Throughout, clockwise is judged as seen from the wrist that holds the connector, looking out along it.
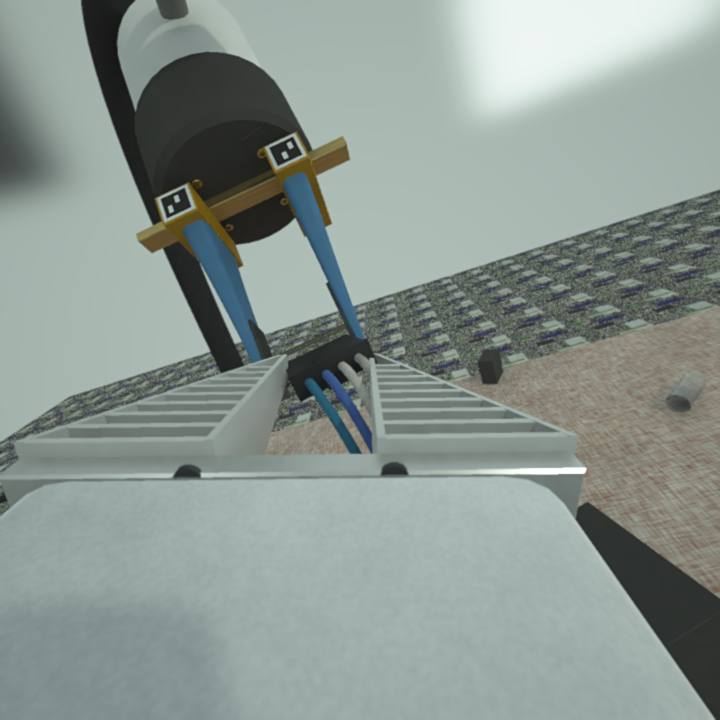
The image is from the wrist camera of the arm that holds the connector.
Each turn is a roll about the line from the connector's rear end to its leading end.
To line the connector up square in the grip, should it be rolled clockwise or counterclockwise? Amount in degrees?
Clockwise, 23°

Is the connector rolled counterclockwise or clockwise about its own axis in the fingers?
Counterclockwise
